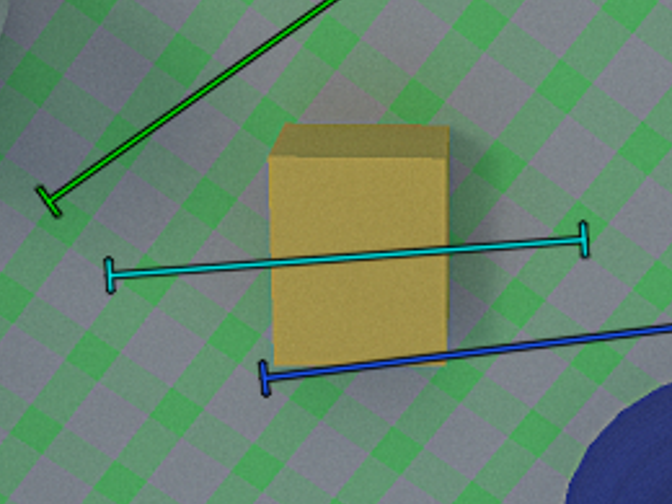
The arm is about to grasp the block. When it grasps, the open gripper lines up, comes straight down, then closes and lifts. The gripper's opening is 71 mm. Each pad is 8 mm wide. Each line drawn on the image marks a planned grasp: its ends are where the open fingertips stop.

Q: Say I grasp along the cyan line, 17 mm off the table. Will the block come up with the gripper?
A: Yes
